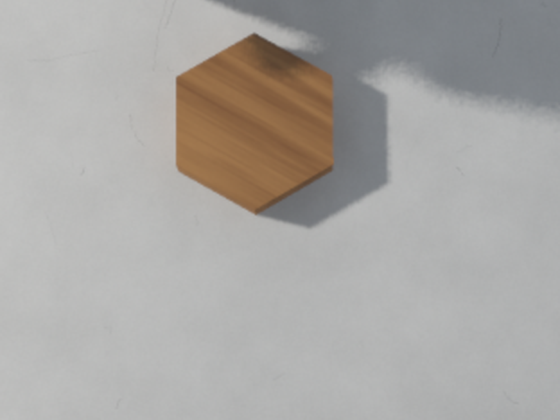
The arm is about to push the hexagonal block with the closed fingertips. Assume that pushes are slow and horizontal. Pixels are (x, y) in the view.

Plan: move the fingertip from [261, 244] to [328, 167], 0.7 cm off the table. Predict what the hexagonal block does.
It slides, and turns counterclockwise by about 10° (seen from above).
